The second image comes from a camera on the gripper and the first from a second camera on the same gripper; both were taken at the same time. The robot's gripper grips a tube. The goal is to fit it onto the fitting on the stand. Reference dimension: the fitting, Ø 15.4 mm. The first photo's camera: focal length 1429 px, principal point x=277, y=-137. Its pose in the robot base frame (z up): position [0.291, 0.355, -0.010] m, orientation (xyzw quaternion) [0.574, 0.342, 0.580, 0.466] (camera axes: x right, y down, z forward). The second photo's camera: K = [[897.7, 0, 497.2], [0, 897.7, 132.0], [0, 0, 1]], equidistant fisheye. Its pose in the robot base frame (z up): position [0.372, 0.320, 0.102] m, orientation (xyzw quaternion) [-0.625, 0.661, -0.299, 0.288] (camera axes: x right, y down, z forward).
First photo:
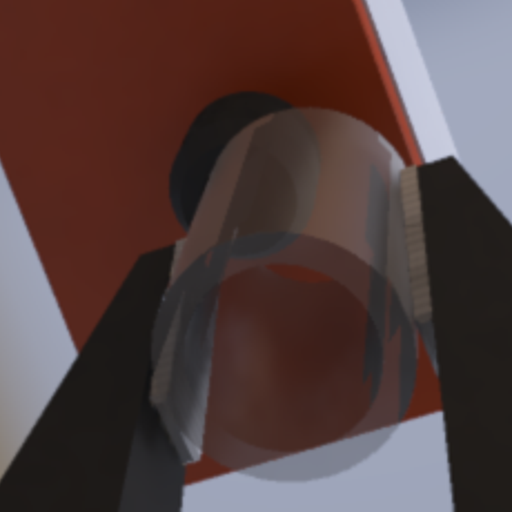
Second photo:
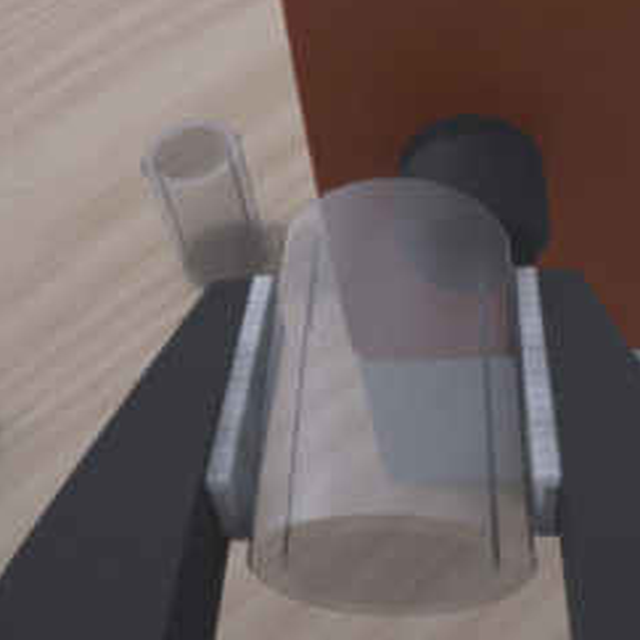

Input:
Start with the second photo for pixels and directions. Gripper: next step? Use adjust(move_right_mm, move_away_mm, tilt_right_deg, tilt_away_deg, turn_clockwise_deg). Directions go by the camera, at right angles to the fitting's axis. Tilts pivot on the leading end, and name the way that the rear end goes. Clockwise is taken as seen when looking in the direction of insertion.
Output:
adjust(7.3, 2.0, 0, 0, 0)
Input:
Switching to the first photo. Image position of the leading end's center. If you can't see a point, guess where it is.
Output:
x=310, y=207
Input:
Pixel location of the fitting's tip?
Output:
x=238, y=199
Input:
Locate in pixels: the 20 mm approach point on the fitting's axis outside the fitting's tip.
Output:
x=211, y=285
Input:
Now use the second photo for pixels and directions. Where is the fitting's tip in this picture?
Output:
x=474, y=255
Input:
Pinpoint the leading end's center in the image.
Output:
x=398, y=257
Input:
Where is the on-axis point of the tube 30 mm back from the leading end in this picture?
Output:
x=391, y=561
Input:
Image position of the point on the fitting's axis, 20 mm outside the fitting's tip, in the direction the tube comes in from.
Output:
x=483, y=435
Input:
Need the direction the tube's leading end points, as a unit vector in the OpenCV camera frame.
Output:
[-0.05, -0.65, 0.75]
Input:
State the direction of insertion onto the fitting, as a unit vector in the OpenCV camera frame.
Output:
[-0.05, -0.65, 0.75]
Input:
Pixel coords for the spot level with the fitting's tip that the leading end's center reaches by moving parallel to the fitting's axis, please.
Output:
x=398, y=241
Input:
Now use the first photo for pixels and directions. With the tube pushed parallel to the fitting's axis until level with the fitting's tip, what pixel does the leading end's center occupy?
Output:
x=312, y=200
